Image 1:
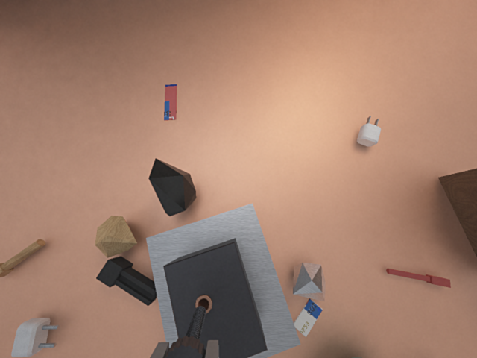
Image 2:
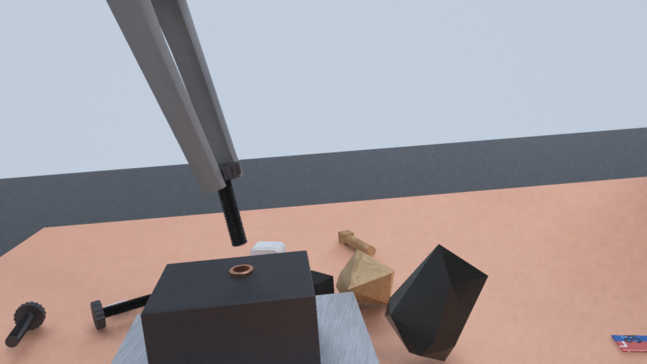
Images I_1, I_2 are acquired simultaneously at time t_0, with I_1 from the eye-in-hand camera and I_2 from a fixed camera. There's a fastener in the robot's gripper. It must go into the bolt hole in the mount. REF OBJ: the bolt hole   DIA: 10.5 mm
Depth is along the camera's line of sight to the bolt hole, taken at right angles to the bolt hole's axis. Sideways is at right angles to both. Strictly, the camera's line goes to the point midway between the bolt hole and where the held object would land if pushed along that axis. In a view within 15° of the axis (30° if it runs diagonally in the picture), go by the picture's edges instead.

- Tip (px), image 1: x=200, y=312
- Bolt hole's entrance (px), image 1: x=203, y=304
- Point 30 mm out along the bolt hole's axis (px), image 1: x=196, y=321
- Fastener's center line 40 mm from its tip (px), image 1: x=188, y=353
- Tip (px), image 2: x=239, y=243
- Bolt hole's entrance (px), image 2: x=241, y=268
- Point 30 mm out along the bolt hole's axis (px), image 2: x=236, y=223
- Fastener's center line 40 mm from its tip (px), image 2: x=223, y=181
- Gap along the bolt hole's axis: 16.8 mm
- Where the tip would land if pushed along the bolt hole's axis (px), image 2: x=242, y=269
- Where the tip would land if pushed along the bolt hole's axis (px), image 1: x=204, y=303
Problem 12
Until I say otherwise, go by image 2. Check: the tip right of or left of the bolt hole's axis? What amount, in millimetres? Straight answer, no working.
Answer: Right, 0.8 mm
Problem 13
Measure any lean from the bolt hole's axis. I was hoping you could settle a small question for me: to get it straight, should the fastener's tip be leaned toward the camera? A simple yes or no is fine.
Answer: No
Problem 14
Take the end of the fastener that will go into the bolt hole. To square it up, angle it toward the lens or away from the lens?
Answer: Away from the lens
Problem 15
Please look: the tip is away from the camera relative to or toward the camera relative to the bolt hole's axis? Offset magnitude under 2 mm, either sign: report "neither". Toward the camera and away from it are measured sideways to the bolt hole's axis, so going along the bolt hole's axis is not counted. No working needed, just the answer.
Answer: neither
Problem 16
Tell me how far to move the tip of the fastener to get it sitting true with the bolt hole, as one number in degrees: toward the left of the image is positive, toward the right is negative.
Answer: 8°
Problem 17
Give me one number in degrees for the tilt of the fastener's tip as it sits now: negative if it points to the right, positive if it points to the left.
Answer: -8°
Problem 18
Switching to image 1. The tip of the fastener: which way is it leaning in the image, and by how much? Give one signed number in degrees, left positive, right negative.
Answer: 5°
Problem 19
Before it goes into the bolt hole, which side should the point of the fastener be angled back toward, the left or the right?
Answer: It should be angled back toward the right.
